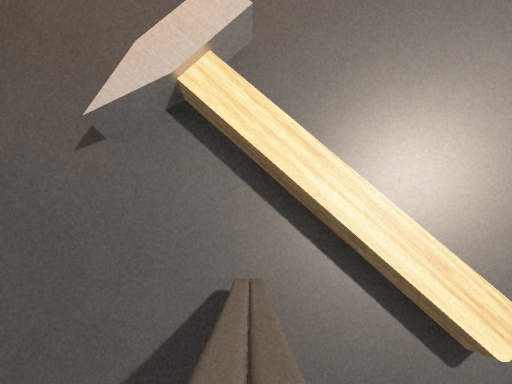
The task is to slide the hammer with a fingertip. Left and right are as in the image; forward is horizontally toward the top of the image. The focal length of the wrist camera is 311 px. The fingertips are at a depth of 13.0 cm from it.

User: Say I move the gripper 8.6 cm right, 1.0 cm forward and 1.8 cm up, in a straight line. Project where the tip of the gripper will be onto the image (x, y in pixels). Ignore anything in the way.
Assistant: (478, 259)

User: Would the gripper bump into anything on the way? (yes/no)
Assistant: no
